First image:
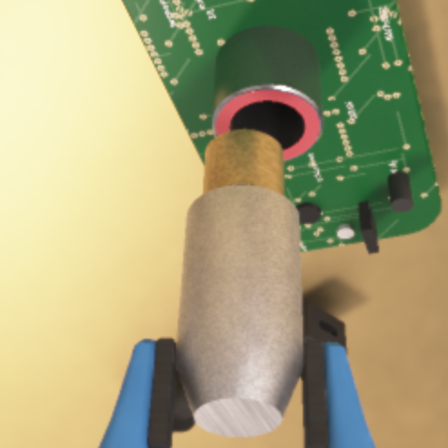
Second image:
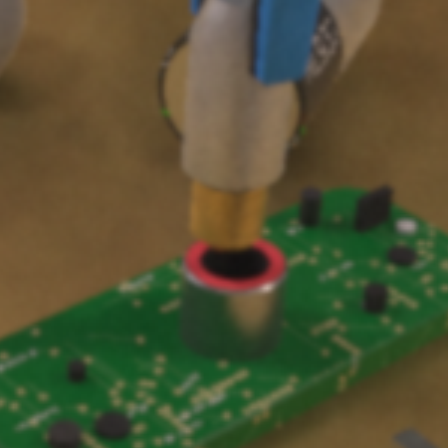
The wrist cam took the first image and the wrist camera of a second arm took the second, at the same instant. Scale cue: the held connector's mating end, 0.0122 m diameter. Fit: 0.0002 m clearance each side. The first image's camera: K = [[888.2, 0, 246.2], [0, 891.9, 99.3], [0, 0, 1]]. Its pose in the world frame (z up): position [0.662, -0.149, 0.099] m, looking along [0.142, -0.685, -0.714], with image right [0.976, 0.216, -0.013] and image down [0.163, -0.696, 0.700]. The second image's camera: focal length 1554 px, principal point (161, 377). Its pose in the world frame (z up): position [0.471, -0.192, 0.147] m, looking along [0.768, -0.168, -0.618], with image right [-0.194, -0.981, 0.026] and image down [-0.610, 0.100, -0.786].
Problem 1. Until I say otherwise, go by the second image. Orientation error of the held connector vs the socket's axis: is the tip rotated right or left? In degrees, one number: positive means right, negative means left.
-1
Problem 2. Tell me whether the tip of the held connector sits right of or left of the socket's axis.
left
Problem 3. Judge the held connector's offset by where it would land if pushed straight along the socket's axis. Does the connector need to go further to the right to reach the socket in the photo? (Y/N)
Y
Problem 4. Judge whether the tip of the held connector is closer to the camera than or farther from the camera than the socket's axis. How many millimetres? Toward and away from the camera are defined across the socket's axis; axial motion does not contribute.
closer, 5.1 mm
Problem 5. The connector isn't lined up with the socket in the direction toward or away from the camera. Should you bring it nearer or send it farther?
Farther
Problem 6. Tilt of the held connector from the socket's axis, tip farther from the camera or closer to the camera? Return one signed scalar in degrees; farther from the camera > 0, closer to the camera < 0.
0
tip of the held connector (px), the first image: (244, 147)
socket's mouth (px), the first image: (267, 127)
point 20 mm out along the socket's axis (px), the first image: (268, 224)
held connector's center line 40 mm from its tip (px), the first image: (238, 391)
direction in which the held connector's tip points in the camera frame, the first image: [0.02, -0.72, 0.70]
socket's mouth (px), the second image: (235, 261)
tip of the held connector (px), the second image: (225, 237)
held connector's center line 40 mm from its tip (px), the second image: (245, 13)
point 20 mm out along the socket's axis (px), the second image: (241, 160)
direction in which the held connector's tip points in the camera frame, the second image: [-0.05, 0.79, 0.61]
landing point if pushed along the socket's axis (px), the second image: (223, 277)
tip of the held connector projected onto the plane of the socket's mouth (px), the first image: (245, 110)
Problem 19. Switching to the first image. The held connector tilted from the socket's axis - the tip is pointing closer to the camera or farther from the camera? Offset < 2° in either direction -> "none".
none
